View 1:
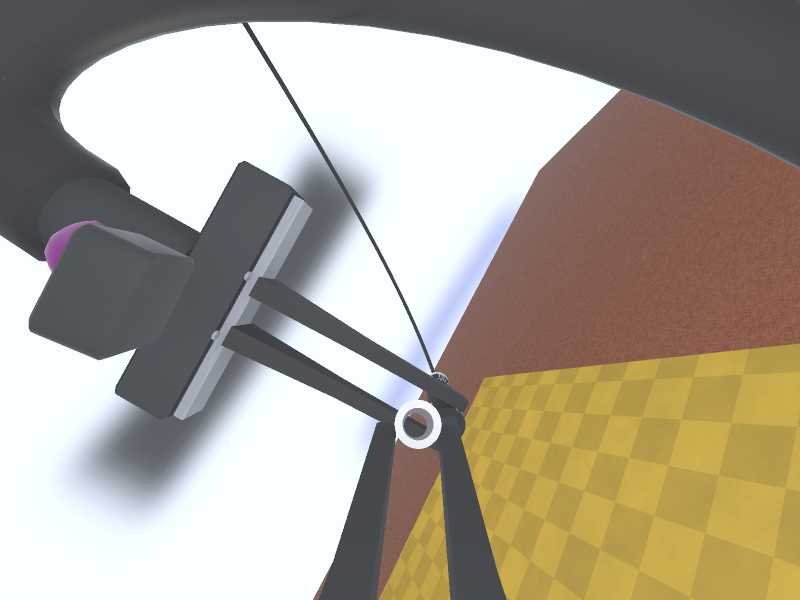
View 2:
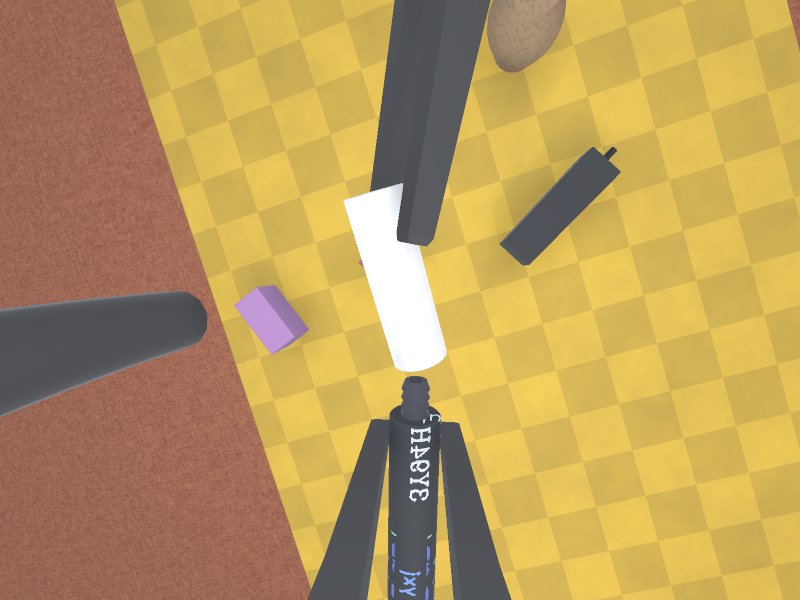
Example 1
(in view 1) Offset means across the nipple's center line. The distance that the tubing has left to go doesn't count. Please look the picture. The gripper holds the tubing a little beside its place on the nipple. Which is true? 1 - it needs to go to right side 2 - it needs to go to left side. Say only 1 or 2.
1
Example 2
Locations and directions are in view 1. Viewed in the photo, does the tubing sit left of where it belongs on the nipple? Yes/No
Yes
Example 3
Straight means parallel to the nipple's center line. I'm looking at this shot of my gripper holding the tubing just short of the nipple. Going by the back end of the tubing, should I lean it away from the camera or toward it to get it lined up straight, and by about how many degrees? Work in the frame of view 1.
Away from the camera, 17°
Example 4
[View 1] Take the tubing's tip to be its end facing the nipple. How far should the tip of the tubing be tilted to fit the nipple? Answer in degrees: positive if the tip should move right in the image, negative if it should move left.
+4°
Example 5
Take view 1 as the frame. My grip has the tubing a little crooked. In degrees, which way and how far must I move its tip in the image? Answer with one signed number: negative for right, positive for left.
-4°
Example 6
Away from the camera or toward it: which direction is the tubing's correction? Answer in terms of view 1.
Away from the camera.
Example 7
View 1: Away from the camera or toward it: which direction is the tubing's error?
Toward the camera.
